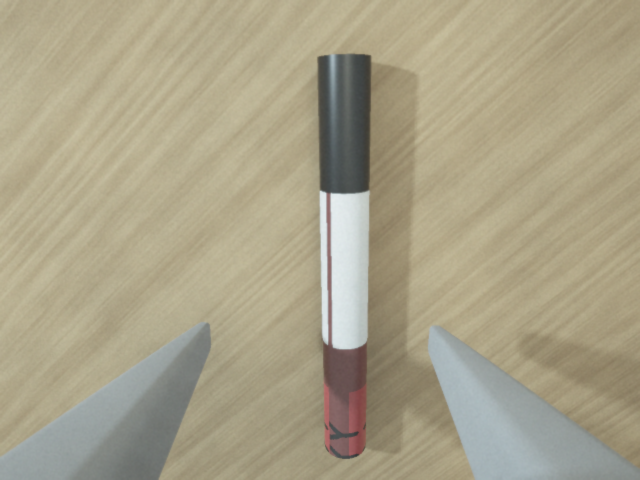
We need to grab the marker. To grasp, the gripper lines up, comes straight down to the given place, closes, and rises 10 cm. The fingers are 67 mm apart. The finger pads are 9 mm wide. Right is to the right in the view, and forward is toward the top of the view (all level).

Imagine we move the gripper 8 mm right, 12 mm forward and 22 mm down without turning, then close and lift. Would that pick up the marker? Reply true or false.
true
